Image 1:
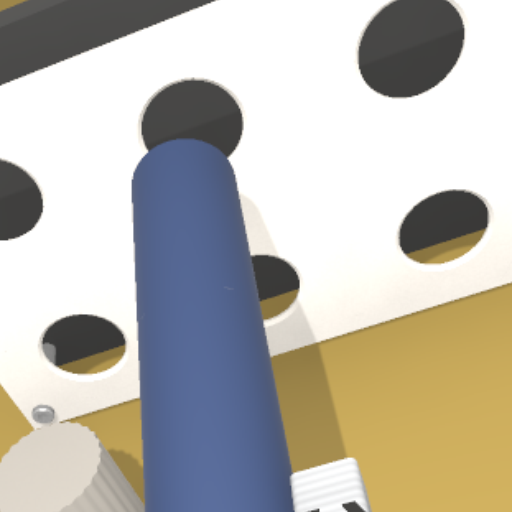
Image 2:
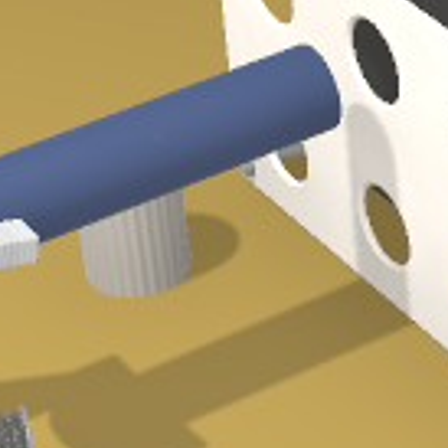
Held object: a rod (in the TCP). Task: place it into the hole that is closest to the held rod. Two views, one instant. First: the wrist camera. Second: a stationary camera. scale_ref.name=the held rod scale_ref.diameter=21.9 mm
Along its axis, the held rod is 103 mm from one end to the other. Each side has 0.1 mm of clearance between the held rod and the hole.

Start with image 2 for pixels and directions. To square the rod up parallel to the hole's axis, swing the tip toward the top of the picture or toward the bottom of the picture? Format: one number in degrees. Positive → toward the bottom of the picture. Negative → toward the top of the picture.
0
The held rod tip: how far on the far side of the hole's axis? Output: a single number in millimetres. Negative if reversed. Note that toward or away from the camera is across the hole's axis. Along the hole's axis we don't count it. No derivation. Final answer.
5.9
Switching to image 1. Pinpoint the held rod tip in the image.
(183, 186)
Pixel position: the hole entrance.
(192, 131)
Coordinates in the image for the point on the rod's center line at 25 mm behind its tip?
(192, 258)
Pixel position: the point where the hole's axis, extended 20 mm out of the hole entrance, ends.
(199, 181)
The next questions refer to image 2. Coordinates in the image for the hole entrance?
(372, 62)
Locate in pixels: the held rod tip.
(316, 86)
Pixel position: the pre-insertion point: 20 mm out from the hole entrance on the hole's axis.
(301, 89)
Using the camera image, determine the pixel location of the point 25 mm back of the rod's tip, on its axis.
(226, 121)
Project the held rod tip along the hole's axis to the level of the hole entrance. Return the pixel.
(363, 69)
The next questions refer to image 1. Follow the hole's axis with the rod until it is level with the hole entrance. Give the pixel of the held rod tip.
(180, 153)
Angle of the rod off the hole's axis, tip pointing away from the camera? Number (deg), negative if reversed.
0
